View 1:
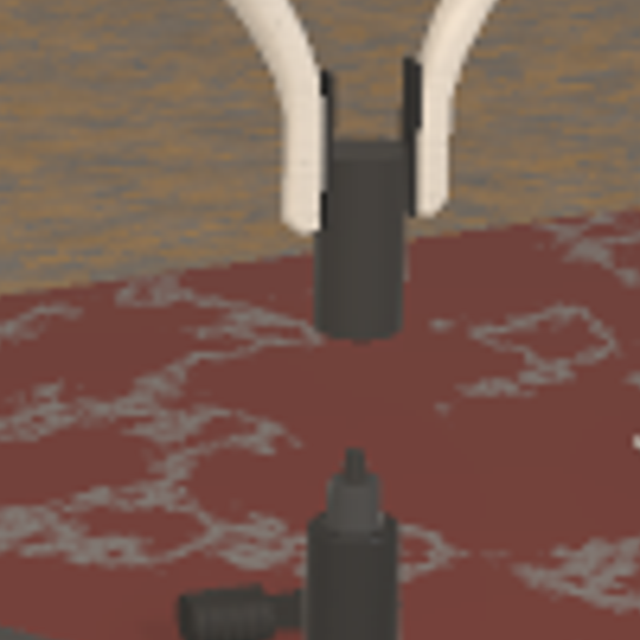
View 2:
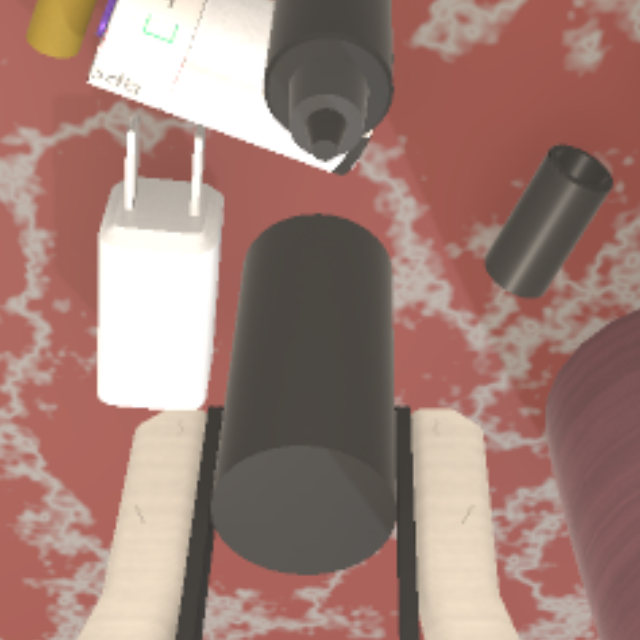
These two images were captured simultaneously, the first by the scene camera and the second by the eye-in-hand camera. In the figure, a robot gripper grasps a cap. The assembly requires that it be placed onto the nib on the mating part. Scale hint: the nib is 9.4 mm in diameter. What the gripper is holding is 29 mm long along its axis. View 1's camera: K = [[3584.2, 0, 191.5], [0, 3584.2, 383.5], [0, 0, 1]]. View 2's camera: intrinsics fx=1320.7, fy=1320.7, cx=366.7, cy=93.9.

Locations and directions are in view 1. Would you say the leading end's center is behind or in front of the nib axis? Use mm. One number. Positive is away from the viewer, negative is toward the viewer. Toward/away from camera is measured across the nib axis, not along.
0

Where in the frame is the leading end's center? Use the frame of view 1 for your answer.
[358, 327]

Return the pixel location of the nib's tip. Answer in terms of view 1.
[355, 450]

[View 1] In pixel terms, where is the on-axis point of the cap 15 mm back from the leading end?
[359, 236]

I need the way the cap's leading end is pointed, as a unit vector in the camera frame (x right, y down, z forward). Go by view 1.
[0.00, 0.94, 0.33]

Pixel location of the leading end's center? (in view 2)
[317, 272]

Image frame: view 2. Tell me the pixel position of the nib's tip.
[324, 150]

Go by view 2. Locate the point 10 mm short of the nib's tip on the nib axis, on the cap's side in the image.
[321, 204]

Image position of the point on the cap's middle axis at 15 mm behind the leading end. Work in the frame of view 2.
[311, 382]

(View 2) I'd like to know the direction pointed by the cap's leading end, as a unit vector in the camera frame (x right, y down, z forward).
[0.01, -0.52, 0.86]

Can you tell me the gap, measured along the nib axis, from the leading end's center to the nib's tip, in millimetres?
21 mm

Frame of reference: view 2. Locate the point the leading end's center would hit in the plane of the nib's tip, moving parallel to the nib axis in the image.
[324, 151]

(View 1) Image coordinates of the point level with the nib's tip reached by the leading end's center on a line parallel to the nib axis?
[355, 451]

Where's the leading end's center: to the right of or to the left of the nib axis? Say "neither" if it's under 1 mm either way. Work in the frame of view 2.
neither
